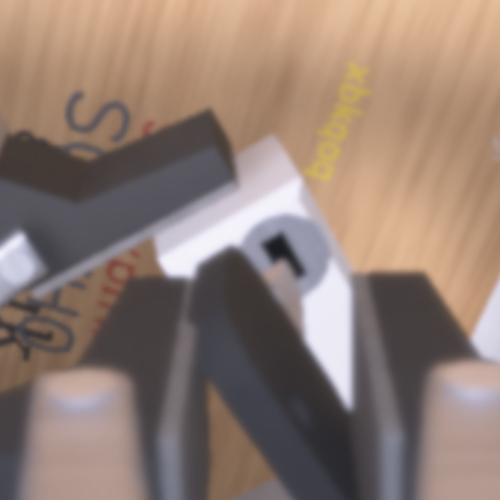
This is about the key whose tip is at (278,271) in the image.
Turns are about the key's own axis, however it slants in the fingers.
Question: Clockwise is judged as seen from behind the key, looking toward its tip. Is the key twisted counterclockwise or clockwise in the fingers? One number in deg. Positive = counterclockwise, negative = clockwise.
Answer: 31.0
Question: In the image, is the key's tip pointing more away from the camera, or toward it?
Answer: away
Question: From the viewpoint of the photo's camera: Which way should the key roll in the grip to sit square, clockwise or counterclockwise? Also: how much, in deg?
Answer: clockwise, 31.0°
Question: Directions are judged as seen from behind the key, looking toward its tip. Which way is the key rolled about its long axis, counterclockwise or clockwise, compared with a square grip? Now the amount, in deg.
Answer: counterclockwise, 31.0°
